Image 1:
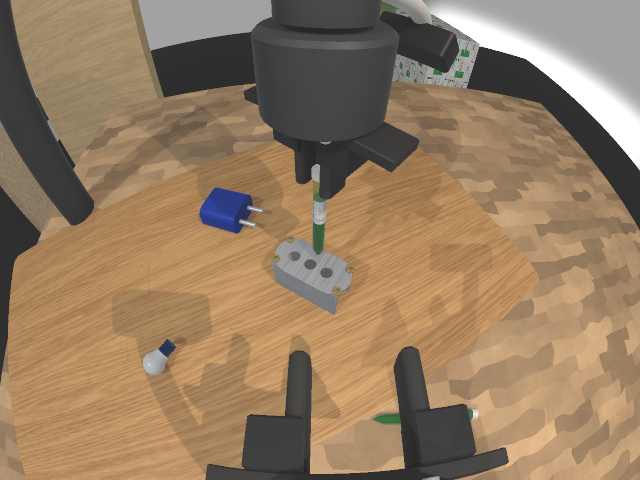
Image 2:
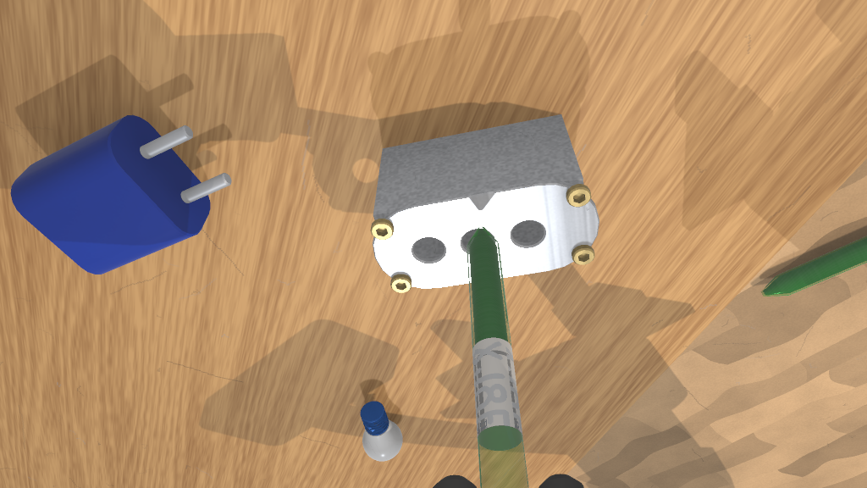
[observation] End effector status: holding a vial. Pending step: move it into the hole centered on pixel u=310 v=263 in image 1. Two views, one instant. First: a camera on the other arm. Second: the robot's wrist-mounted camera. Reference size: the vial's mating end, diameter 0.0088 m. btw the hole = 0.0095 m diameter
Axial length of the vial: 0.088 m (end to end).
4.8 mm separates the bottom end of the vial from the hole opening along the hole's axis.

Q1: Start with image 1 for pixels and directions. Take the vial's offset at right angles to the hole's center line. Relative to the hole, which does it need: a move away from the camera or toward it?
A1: toward
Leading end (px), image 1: (318, 253)
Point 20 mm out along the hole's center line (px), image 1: (310, 250)
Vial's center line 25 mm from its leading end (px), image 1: (318, 235)
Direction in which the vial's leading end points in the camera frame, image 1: [-0.02, 0.57, 0.82]
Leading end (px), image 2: (481, 229)
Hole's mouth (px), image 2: (477, 242)
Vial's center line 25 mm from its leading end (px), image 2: (486, 292)
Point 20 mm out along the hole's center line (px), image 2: (481, 289)
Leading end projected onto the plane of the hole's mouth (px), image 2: (480, 218)
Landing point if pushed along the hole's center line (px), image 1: (318, 257)
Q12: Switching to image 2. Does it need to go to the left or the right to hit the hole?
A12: left
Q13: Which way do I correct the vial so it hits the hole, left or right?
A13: left
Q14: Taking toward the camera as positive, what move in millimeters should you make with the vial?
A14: -8.7 mm
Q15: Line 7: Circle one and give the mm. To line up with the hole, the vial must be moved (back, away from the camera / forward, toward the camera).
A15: Back, away from the camera, 8.7 mm
